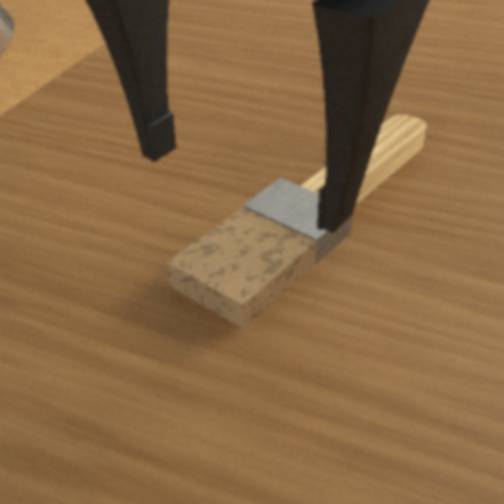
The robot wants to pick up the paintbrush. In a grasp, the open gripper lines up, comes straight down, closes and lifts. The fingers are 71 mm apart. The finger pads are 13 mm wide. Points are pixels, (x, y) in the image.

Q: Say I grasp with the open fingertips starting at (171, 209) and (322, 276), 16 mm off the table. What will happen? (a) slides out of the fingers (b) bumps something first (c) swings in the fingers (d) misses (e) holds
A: d
